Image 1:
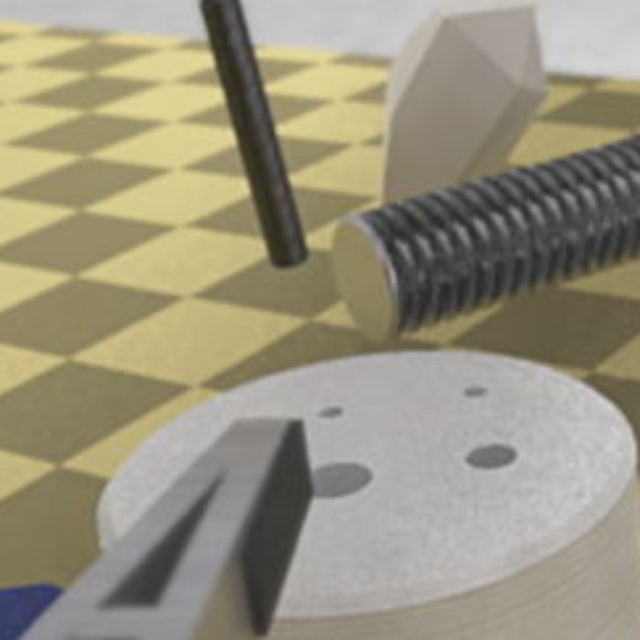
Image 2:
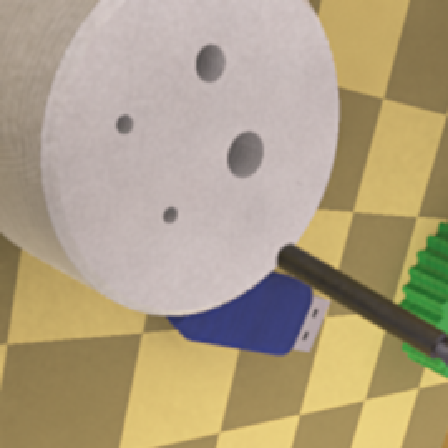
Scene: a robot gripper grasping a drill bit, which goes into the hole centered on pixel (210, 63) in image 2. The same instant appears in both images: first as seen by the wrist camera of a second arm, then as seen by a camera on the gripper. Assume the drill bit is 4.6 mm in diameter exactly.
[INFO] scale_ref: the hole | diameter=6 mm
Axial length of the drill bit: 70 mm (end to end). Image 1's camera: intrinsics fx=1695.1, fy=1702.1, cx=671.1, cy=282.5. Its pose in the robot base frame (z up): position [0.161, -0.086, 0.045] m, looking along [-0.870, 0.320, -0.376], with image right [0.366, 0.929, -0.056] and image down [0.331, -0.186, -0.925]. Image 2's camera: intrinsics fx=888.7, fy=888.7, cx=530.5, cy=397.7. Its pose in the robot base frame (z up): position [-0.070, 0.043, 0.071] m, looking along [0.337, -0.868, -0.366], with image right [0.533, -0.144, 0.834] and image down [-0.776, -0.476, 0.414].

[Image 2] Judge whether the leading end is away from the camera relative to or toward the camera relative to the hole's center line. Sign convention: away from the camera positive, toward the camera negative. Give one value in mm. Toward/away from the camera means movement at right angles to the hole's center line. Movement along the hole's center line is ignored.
7.1
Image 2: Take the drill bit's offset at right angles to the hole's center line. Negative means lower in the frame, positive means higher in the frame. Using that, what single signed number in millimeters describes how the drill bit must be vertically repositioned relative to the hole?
+23.0 mm
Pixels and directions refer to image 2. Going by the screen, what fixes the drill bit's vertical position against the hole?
Bring it higher
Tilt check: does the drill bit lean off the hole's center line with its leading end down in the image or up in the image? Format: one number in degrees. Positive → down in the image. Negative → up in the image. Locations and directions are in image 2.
-4
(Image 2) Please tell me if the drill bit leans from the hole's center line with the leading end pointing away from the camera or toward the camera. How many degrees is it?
Toward, 5°
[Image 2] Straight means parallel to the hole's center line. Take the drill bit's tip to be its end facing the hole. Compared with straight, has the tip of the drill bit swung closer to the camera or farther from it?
closer
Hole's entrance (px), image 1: (492, 456)
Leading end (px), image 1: (290, 262)
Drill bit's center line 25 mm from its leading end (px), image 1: (233, 53)
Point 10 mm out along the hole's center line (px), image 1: (483, 377)
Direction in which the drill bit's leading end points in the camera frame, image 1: [0.16, 0.91, 0.38]
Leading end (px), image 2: (284, 254)
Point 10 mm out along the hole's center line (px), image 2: (256, 81)
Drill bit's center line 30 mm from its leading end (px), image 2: (433, 342)
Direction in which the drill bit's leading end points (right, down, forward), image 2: [-0.83, -0.49, 0.28]
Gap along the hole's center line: 21.3 mm
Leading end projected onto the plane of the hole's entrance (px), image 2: (191, 210)
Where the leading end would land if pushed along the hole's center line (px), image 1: (315, 428)
